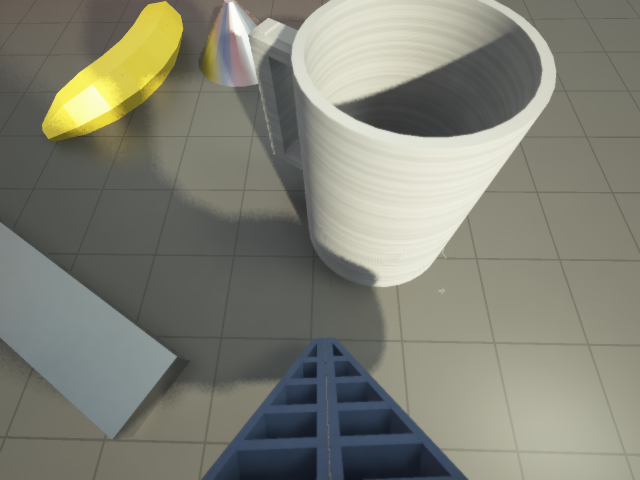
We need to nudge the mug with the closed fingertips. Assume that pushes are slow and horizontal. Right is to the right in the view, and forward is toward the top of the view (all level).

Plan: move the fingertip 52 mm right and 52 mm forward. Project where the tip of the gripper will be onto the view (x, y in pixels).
[432, 241]

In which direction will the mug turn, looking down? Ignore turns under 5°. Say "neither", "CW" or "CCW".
CCW

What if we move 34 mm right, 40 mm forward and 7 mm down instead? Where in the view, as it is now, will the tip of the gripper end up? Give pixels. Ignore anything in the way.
[395, 269]

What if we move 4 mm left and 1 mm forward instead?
[315, 350]
